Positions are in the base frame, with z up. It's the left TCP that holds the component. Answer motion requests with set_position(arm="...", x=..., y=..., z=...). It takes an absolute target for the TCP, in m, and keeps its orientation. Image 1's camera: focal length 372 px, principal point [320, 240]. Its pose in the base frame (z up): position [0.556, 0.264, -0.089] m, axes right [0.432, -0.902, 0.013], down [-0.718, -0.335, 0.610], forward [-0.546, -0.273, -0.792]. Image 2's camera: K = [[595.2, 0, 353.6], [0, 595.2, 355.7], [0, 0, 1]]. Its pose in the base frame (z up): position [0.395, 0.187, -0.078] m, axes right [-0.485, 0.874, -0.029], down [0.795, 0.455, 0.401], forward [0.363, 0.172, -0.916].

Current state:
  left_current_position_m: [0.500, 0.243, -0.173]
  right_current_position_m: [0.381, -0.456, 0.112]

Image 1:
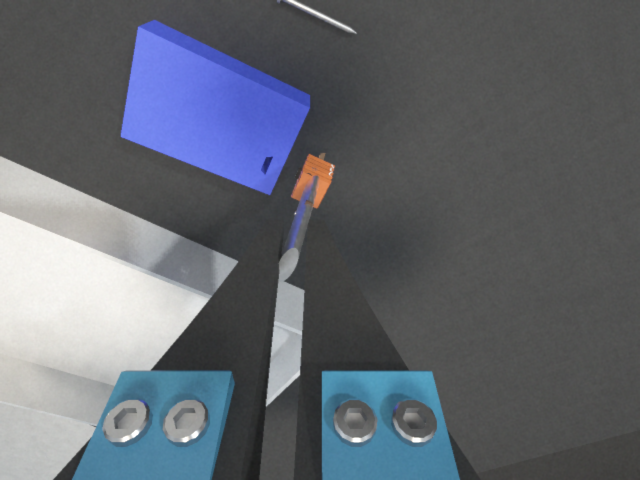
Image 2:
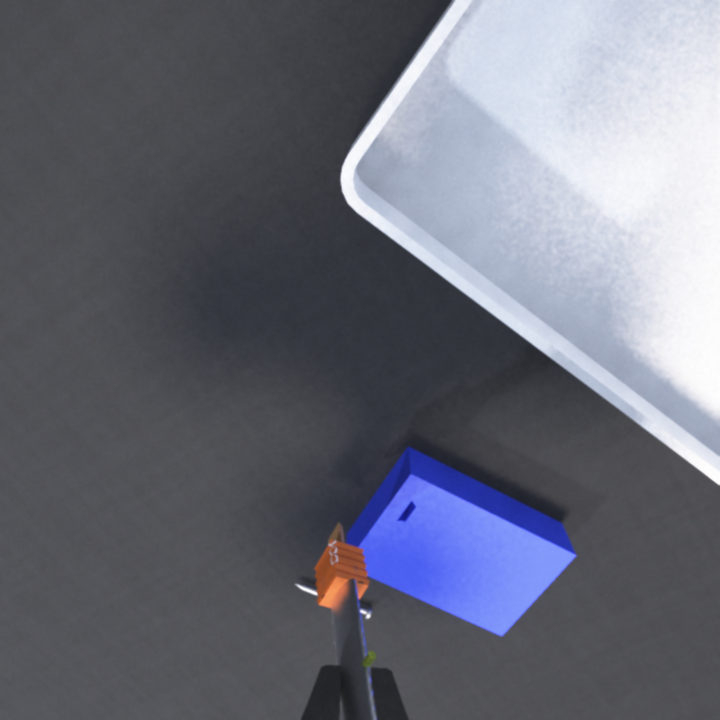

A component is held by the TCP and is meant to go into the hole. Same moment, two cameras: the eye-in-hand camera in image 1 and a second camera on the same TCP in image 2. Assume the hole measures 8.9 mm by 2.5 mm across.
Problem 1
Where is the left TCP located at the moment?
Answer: [0.500, 0.243, -0.173]

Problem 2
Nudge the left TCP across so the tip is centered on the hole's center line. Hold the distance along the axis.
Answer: set_position(arm="left", x=0.487, y=0.260, z=-0.173)
